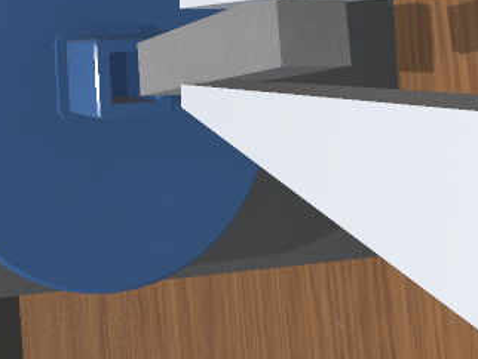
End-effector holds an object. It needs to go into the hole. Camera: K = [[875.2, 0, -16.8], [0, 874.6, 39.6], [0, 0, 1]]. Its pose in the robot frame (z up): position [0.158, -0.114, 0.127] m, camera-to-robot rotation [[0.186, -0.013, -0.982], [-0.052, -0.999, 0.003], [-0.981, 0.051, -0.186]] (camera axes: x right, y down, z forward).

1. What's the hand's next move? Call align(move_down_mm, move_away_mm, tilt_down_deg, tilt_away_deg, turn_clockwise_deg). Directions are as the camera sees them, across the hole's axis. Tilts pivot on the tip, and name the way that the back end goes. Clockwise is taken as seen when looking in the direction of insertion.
align(1.7, -2.2, 7, 1, -2)
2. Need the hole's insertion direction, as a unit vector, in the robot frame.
[-1.00, 0.00, 0.00]
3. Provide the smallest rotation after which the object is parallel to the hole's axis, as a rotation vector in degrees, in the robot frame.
[0, 0, -7]
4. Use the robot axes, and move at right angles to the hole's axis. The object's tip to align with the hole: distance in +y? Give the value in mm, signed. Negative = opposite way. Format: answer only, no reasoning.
-1.4
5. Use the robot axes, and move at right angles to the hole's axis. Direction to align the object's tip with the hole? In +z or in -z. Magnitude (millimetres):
+z, 2.4 mm
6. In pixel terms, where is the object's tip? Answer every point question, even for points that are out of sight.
[163, 68]
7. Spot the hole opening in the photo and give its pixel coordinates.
[134, 76]
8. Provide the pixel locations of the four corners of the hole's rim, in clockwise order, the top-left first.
[108, 52], [157, 49], [160, 101], [111, 104]
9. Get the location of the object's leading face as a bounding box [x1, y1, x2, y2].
[137, 42, 190, 95]
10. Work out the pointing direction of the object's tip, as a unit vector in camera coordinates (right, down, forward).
[-0.18, 0.13, 0.97]
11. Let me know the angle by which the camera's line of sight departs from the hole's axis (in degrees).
21°
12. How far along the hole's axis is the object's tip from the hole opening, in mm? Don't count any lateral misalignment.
7.3 mm
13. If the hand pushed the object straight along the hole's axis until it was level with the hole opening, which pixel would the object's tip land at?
[147, 68]
